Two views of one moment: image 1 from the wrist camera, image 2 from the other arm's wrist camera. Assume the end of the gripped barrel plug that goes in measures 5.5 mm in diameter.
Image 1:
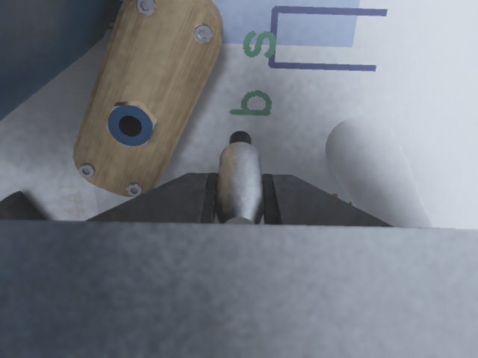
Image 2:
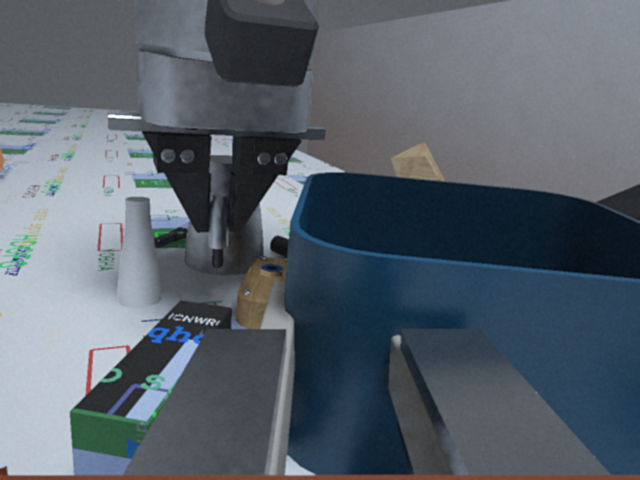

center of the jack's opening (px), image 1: [130, 126]
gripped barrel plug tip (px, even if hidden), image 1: [240, 139]
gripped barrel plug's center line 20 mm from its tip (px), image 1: [239, 181]
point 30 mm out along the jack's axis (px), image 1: [93, 190]
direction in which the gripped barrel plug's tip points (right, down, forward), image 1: [0.01, -0.51, 0.86]
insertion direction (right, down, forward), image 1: [0.01, -0.51, 0.86]
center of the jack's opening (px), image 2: [272, 267]
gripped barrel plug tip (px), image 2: [217, 266]
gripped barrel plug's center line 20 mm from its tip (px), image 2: [218, 228]
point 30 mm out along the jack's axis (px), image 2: [275, 212]
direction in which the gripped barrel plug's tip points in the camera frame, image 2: [-0.08, 0.95, 0.29]
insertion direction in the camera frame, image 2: [-0.09, 0.95, 0.29]
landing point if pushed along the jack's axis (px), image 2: [217, 269]
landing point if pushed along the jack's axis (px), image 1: [240, 136]
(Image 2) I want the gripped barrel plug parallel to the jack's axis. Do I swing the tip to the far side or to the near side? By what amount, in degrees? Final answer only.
0°
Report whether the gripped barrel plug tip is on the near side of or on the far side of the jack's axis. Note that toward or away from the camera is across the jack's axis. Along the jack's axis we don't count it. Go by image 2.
near side
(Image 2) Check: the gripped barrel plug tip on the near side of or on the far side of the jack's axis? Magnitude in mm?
near side, 5.2 mm
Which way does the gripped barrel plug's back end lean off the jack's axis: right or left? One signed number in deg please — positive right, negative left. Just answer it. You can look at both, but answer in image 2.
0
